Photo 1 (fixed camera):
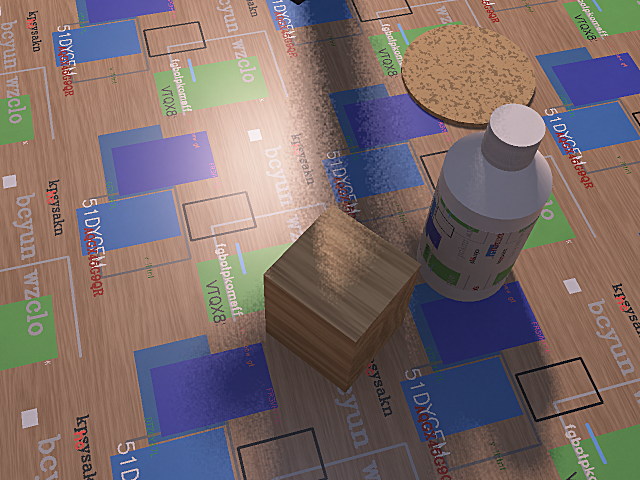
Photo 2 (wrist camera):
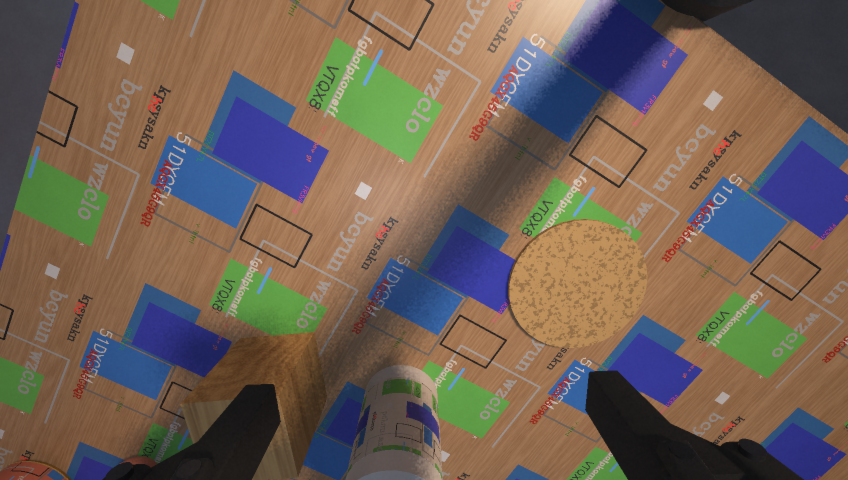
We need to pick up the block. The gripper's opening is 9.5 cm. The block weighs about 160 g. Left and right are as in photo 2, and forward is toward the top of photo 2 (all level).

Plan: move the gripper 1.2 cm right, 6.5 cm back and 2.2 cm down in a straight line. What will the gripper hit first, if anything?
Nothing
